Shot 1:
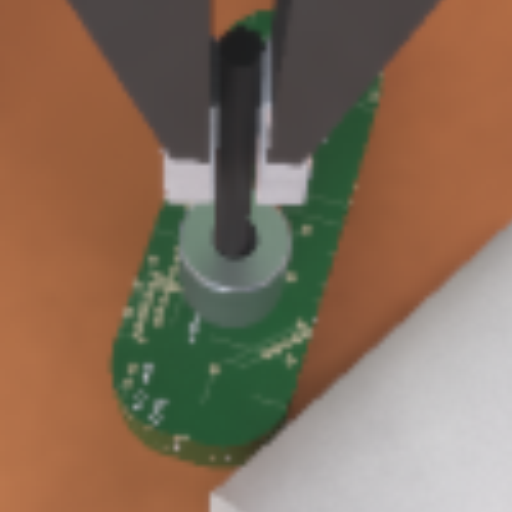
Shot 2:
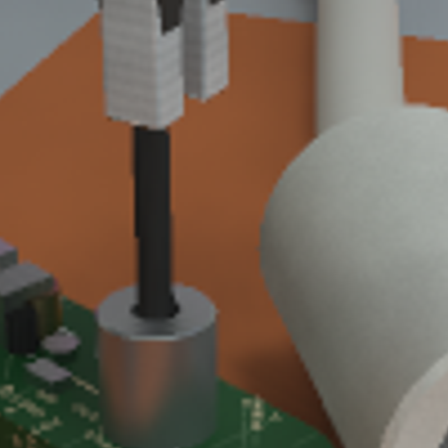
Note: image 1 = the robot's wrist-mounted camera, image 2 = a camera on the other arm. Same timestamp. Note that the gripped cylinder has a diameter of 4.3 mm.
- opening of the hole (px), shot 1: (235, 237)
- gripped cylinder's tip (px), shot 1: (230, 240)
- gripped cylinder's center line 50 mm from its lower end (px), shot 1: (241, 53)
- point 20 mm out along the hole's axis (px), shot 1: (239, 176)
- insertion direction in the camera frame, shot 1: [0.00, 0.32, 0.95]
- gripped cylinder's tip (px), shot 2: (156, 310)
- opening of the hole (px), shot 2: (155, 309)
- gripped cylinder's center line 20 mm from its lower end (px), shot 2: (151, 159)
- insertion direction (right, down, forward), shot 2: [0.00, 0.86, 0.51]
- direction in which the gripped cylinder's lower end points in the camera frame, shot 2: [0.00, 0.86, 0.51]
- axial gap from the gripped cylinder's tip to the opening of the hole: 0 mm
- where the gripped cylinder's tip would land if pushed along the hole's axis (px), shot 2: (156, 311)
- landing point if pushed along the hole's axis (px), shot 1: (230, 240)
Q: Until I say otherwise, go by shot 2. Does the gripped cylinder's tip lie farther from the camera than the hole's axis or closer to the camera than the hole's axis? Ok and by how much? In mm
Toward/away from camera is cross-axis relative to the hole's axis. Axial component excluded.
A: closer, 1 mm
